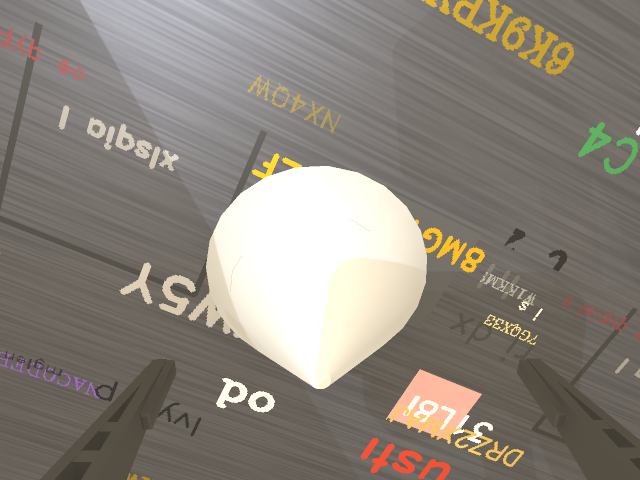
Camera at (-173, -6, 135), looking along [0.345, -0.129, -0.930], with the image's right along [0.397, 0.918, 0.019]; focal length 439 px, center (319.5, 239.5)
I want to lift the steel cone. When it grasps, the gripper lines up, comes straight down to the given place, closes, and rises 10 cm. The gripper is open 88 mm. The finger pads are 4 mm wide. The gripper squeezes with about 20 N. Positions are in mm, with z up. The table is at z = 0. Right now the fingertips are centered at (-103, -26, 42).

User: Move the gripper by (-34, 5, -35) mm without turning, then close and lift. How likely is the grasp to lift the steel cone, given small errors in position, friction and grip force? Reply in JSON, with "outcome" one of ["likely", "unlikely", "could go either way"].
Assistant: {"outcome": "unlikely"}
